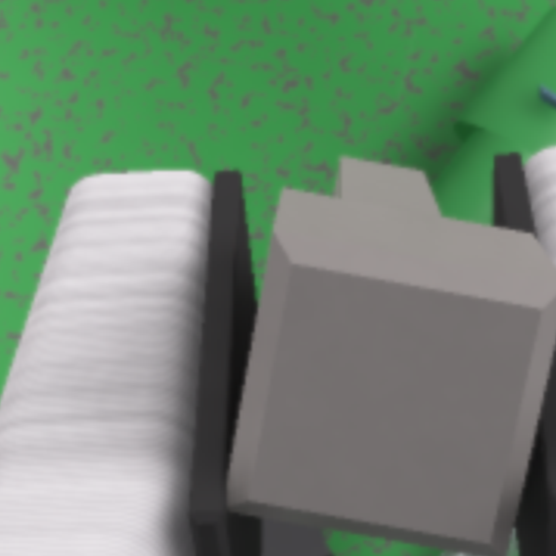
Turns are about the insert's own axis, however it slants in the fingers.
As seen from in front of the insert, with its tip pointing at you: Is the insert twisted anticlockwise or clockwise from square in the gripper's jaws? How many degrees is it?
Anticlockwise, 14 deg
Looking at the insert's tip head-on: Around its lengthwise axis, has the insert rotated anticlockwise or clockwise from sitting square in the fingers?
Anticlockwise
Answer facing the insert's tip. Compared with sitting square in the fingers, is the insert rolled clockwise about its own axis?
No
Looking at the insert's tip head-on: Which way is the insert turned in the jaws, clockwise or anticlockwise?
Anticlockwise
